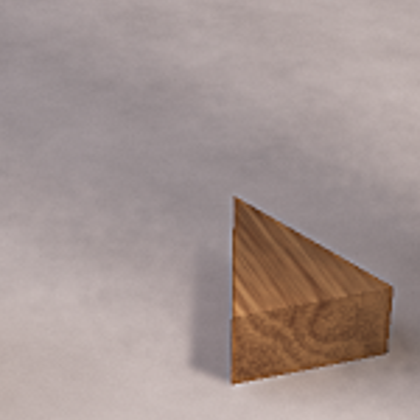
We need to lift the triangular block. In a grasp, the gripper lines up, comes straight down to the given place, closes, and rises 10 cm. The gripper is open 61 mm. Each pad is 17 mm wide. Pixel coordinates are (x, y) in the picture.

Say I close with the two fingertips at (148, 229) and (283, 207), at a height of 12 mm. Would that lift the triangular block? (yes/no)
no
